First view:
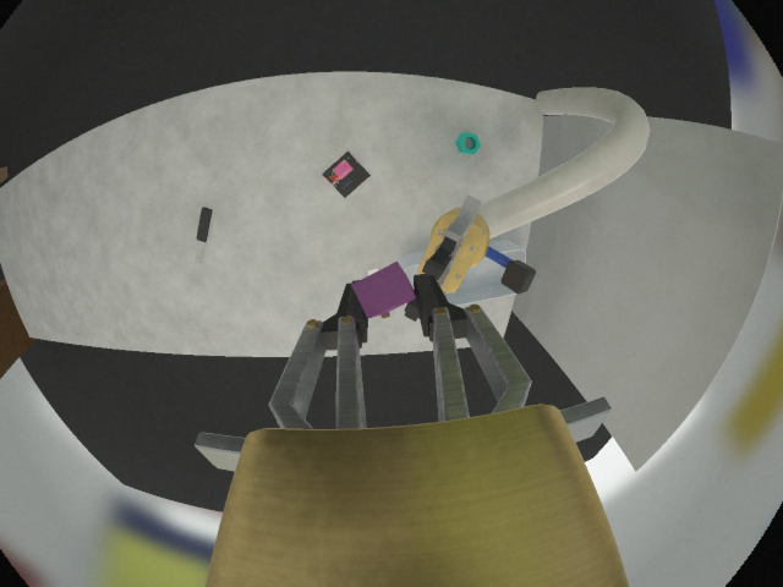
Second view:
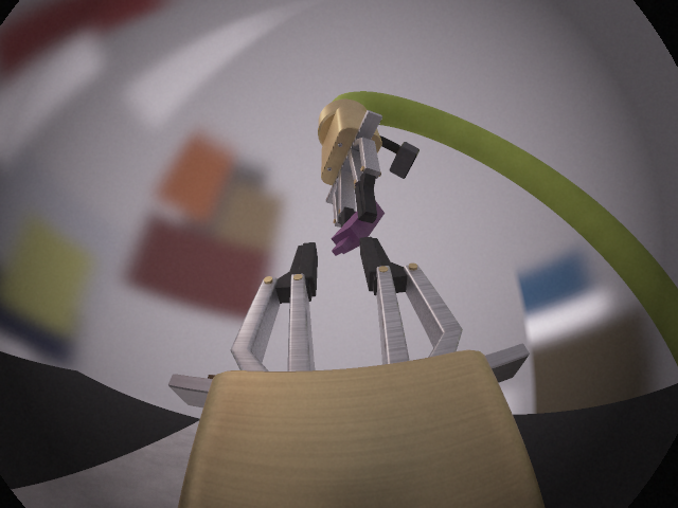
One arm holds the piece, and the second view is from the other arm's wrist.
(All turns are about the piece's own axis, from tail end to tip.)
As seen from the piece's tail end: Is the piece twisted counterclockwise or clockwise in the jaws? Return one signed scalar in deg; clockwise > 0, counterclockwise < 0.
-21
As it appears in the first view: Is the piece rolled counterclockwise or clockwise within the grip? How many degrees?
Counterclockwise, 21 degrees
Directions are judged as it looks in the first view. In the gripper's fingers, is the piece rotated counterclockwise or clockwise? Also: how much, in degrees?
Counterclockwise, 21 degrees
